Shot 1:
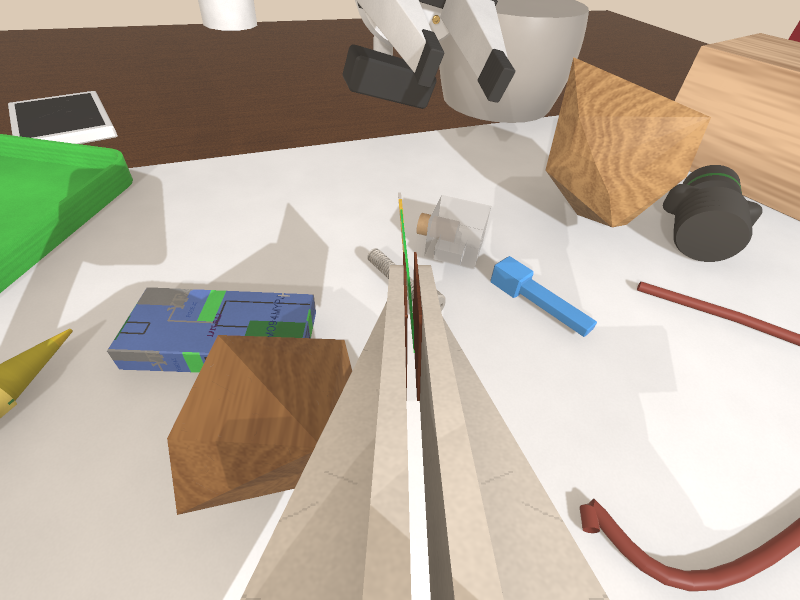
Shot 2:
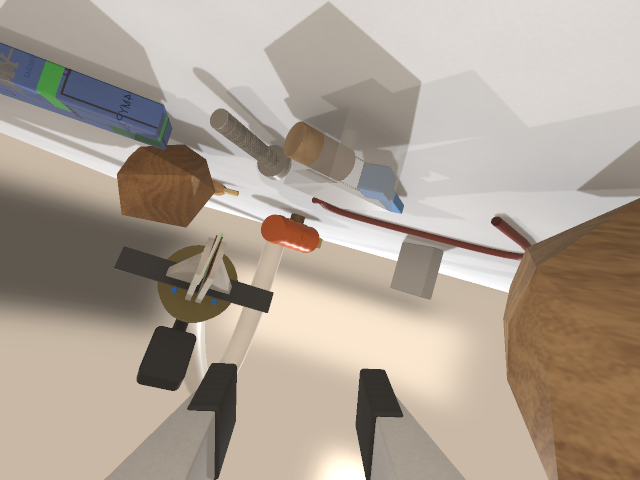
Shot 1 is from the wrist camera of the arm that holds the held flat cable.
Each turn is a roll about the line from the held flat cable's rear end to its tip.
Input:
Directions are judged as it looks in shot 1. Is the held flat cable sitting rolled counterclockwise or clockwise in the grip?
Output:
counterclockwise
